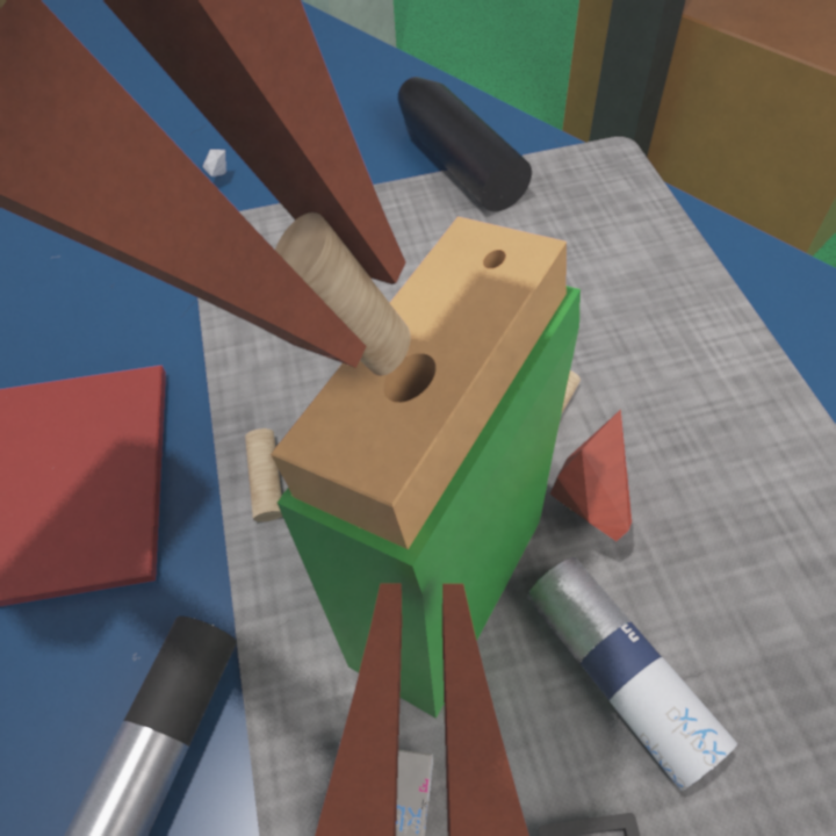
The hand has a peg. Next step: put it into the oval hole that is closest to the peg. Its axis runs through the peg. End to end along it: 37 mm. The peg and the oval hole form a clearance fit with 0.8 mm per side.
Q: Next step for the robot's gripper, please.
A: Tilt the peg's rear end 13.1° right and 17.5° away from the camera, pivoting on its tip. Shift the peg 2.4 mm right and 2.2 mm toward the camera. Then slide it straight in.
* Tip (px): (389, 348)
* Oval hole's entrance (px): (409, 377)
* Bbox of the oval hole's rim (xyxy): [383, 353, 435, 402]
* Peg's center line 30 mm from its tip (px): (320, 271)
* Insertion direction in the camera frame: [0.15, 0.61, 0.78]
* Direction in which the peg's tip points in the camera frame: [0.30, 0.29, 0.91]
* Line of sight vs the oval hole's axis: 42.2°
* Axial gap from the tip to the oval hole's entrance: 6.8 mm
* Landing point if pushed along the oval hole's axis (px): (395, 372)
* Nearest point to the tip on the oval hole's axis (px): (403, 353)
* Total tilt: 21.7°
